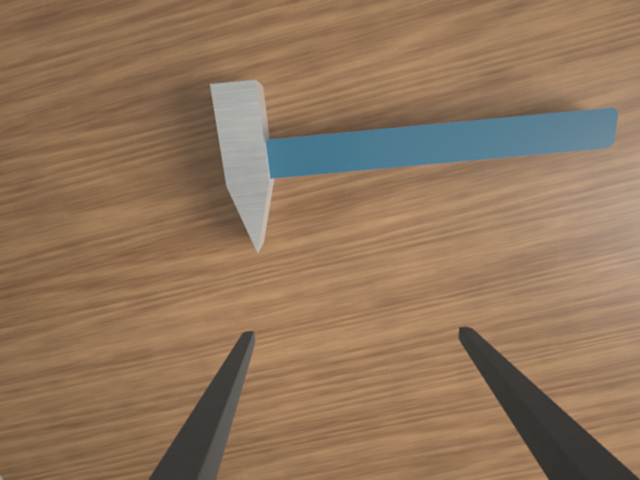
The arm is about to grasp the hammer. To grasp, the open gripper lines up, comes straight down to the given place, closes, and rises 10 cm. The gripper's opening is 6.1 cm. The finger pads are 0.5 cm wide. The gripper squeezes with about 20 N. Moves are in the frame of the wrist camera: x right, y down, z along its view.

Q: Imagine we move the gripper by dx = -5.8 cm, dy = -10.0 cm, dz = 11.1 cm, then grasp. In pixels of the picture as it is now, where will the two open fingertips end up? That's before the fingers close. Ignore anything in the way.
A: [194, 124] and [293, 121]

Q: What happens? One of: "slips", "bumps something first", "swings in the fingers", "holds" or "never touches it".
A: holds

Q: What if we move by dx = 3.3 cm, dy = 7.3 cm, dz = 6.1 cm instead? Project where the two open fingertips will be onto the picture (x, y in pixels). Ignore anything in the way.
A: [348, 455] and [478, 452]

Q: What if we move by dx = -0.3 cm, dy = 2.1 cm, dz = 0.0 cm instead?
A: [245, 406] and [449, 402]
